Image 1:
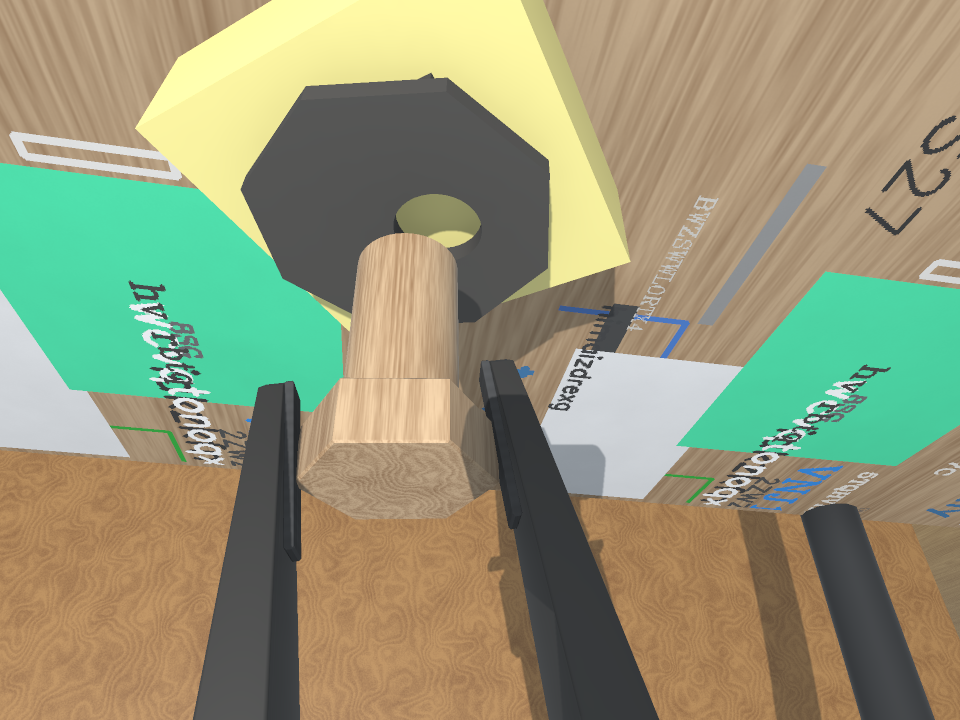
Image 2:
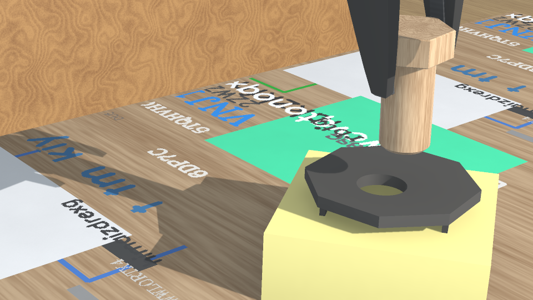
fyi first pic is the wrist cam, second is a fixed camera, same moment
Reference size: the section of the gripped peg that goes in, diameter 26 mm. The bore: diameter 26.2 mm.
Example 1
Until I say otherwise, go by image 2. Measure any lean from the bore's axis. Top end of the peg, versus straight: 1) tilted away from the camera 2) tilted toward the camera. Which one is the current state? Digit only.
2

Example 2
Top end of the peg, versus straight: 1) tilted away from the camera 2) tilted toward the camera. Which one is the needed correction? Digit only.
1

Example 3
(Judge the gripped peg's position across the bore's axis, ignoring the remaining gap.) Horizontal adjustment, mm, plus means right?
-10 mm

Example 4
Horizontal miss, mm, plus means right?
10 mm
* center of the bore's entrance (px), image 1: [437, 230]
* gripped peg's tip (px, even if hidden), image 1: [408, 265]
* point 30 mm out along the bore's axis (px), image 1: [431, 306]
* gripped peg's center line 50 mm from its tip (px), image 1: [399, 429]
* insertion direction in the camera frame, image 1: [0.01, -0.80, 0.60]
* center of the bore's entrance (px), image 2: [381, 184]
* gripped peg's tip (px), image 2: [404, 145]
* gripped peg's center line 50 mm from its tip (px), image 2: [410, 52]
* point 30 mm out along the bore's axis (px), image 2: [386, 130]
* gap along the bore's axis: 22 mm
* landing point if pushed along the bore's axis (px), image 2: [400, 185]
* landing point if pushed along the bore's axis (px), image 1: [415, 209]

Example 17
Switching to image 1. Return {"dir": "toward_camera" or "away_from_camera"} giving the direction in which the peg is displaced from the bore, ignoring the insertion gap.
{"dir": "toward_camera"}

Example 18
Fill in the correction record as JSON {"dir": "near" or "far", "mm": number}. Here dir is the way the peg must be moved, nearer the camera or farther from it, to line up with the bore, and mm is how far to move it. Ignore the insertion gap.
{"dir": "far", "mm": 6}
